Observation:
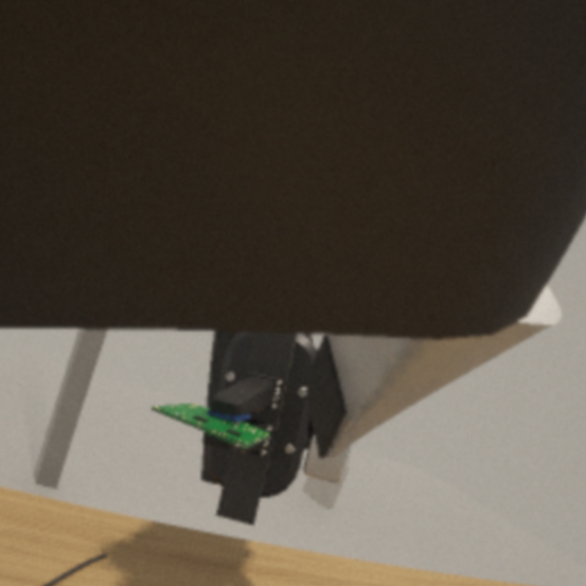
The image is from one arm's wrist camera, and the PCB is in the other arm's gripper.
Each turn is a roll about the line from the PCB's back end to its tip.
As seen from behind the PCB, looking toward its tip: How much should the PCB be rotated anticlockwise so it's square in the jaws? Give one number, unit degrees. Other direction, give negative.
-8
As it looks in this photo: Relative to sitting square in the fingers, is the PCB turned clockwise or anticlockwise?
clockwise
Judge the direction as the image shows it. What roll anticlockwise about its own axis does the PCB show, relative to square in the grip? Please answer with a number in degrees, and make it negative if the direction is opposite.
-8
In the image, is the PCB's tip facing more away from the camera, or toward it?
toward
